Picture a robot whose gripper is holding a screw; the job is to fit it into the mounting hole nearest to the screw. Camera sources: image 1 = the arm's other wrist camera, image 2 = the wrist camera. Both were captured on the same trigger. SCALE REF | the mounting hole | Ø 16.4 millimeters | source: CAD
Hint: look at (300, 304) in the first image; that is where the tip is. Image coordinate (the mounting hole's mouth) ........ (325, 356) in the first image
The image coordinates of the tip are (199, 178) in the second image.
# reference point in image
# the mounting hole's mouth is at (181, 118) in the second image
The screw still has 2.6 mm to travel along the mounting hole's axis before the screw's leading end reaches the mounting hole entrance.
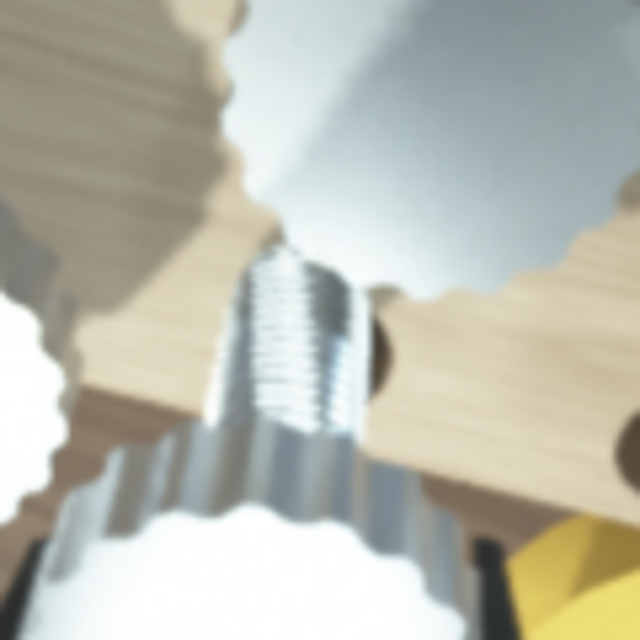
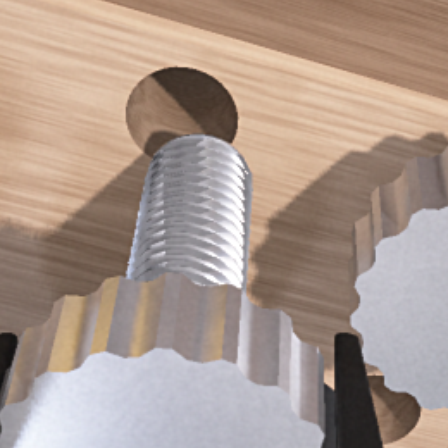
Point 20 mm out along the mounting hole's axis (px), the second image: (170, 191)
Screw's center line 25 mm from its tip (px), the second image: (187, 276)
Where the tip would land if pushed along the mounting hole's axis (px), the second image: (200, 169)
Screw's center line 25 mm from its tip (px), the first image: (284, 428)

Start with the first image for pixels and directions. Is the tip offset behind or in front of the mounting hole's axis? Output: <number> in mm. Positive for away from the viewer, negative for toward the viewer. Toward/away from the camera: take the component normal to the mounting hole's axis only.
-8

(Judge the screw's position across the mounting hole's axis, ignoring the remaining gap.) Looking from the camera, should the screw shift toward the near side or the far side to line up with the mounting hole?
Far side
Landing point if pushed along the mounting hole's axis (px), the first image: (302, 293)
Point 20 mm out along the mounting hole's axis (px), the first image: (315, 453)

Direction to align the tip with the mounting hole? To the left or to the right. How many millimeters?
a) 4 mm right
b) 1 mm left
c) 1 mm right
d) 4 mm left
a

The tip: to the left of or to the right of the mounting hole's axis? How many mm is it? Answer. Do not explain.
4 mm left
